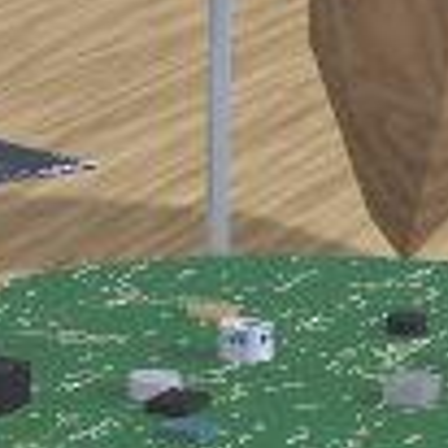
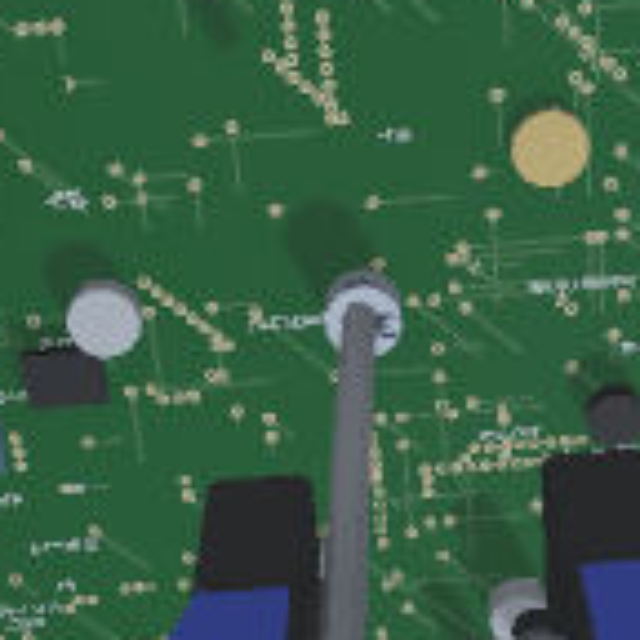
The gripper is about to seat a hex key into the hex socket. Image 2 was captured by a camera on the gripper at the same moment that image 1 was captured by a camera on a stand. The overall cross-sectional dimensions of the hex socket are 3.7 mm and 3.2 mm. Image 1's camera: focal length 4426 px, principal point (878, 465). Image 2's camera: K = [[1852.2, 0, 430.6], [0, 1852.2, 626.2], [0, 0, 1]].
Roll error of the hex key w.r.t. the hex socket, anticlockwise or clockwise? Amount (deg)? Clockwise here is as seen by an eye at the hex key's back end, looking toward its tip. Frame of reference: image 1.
Can't tell exactly from this view: somewhere between 29.0° clockwise and 5.0° anticlockwise. I'd look again from closer, or from another side.
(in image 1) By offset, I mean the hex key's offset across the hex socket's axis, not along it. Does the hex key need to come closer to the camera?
Yes.
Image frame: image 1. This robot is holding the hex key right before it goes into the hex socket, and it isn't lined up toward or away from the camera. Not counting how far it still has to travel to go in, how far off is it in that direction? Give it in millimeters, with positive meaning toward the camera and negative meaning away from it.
-2.1 mm
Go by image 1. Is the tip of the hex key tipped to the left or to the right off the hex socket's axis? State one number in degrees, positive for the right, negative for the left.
0.6
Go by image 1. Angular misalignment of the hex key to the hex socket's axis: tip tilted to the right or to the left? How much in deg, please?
Right, 0.6°
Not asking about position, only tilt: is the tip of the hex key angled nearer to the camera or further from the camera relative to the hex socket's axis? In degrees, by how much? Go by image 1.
Further, 1.4°
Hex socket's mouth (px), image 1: (245, 323)
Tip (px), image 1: (216, 254)
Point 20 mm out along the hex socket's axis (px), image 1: (249, 190)
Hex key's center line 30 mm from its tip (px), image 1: (219, 53)
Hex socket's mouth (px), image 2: (363, 323)
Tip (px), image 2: (359, 315)
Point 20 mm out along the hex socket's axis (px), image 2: (365, 408)
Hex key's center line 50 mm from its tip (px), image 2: (344, 586)
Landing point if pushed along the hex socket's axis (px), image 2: (358, 276)
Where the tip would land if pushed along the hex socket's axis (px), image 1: (214, 319)
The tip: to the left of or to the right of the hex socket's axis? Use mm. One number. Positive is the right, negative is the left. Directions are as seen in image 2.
-0.4
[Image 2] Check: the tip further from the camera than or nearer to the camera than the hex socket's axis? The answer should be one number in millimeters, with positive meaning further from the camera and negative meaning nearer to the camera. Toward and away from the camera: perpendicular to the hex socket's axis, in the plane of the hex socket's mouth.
-5.0
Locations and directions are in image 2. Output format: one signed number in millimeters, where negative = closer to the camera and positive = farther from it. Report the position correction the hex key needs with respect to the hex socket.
5.0
